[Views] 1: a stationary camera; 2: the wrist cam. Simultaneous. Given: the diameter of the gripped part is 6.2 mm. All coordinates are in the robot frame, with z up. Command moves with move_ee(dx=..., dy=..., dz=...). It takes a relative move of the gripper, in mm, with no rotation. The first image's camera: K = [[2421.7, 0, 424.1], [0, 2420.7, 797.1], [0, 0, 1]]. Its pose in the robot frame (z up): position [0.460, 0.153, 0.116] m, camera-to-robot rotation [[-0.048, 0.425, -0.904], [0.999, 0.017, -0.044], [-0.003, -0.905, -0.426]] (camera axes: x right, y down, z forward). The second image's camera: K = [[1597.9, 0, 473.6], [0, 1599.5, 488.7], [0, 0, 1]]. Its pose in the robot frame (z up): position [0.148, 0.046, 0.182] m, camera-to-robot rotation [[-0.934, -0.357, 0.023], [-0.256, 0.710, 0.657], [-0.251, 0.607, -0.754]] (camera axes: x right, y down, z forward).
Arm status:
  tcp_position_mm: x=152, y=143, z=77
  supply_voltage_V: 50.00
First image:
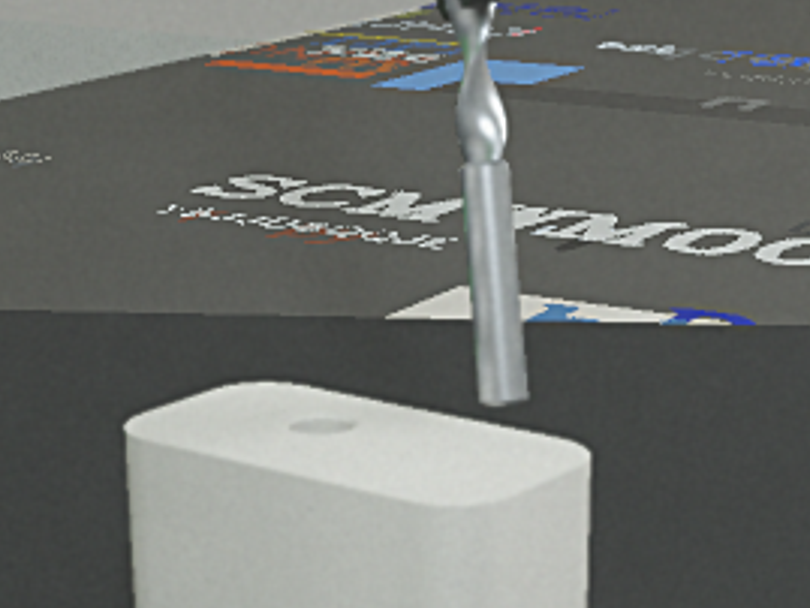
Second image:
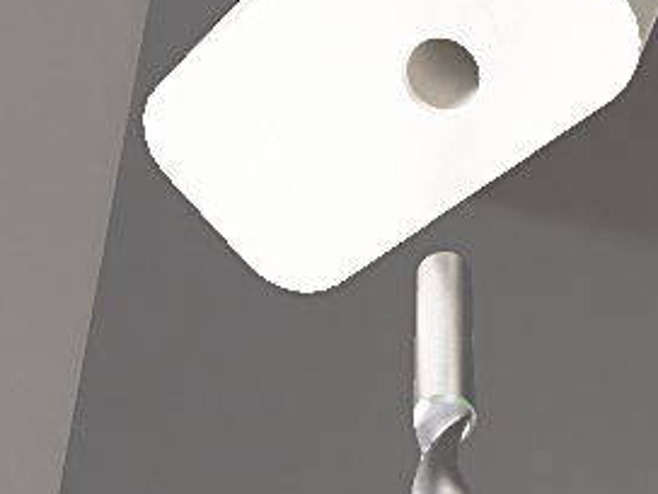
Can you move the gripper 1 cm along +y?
move_ee(dx=0, dy=10, dz=0)

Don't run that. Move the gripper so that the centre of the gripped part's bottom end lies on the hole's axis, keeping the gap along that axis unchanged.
move_ee(dx=6, dy=-22, dz=0)
